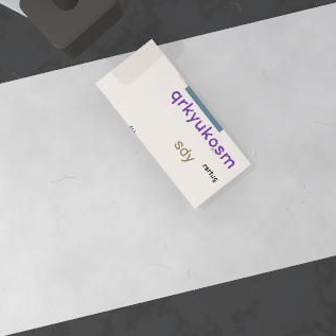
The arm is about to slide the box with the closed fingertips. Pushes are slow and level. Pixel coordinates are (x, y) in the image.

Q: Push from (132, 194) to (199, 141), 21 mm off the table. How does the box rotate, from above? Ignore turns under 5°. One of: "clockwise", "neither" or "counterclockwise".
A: counterclockwise
